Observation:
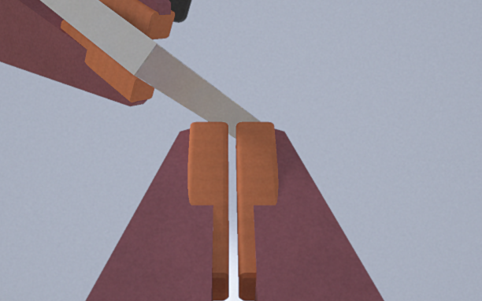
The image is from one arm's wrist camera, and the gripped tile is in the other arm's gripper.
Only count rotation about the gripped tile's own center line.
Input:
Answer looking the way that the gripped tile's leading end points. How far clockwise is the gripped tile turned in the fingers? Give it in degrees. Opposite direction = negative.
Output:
-30
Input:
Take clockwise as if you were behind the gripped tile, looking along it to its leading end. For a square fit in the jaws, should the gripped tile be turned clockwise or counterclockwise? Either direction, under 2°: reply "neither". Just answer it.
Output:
Clockwise
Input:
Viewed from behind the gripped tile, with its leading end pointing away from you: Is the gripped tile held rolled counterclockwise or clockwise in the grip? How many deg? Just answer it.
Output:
Counterclockwise, 30°
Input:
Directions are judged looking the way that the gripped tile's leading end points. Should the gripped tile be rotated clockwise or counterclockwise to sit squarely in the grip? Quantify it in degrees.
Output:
Clockwise, 30°
